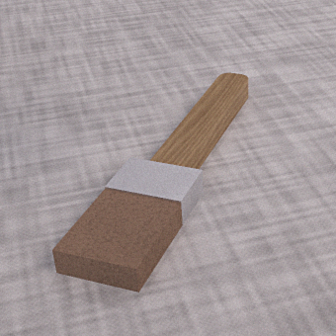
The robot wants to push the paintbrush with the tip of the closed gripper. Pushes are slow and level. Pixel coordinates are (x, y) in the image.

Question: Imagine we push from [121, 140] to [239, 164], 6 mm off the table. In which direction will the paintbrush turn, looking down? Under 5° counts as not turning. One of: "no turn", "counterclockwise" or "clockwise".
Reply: clockwise
